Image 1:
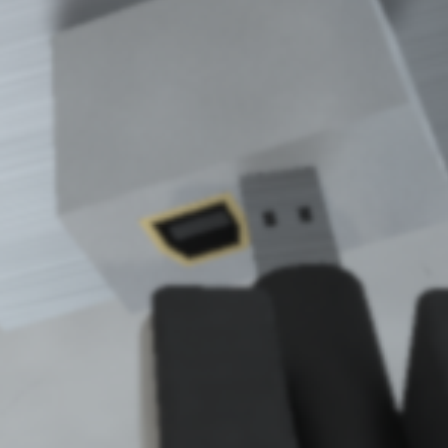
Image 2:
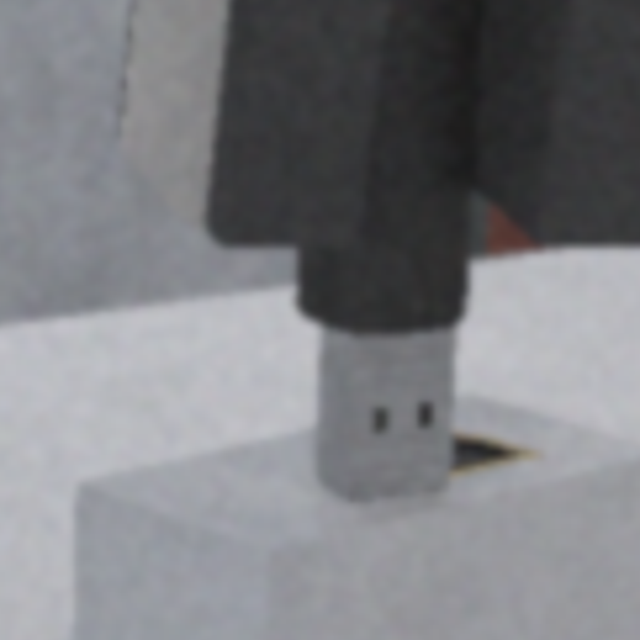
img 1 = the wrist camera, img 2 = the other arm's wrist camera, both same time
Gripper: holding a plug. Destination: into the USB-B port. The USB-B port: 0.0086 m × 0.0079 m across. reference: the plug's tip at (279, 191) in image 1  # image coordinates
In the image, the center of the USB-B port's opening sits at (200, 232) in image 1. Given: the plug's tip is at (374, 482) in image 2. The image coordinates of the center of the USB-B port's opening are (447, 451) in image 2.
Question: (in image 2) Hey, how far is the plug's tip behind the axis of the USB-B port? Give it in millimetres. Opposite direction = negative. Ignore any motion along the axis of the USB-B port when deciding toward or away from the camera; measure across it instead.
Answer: -9.0
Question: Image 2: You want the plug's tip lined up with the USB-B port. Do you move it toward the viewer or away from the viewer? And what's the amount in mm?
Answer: Away, 9.0 mm
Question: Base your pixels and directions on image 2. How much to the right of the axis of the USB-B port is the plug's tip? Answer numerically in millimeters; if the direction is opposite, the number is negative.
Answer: -5.1
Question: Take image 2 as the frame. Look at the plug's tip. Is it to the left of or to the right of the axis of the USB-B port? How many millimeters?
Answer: Left, 5.1 mm
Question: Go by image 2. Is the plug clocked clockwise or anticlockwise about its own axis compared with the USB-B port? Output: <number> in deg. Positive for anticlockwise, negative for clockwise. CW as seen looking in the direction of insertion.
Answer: -15.5
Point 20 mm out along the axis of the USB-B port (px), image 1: (229, 418)
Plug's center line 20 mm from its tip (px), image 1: (322, 378)
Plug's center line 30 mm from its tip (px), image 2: (391, 59)
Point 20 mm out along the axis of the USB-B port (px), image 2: (459, 180)
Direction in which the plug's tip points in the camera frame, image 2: [-0.03, 0.96, 0.26]
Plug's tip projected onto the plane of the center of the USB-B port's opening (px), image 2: (374, 484)
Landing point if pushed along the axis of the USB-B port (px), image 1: (278, 190)
